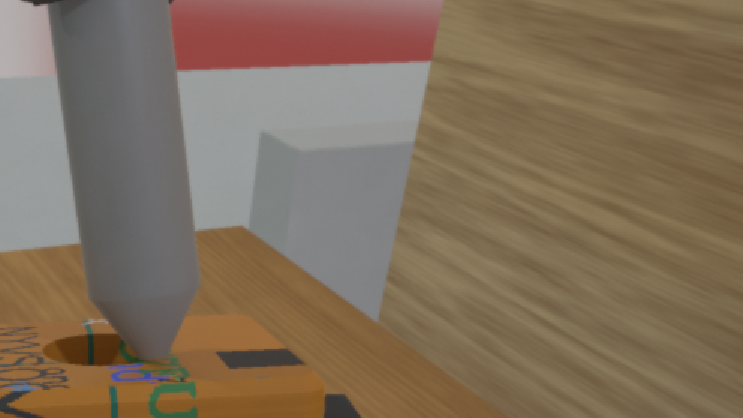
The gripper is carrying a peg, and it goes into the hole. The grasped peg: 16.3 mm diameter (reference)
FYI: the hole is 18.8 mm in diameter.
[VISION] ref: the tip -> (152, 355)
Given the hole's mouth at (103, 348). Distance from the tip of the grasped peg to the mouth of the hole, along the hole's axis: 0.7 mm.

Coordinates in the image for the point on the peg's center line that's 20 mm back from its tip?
(135, 218)

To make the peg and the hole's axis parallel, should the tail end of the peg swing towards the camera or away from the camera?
towards

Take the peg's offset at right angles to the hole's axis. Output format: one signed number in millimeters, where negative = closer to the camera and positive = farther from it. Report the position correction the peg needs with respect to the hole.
7

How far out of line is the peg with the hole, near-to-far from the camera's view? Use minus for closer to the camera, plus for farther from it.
-7 mm

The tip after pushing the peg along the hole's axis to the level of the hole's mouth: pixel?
(152, 360)

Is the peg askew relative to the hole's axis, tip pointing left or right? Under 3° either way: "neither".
right

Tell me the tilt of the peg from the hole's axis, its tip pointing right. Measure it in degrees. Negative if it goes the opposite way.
7
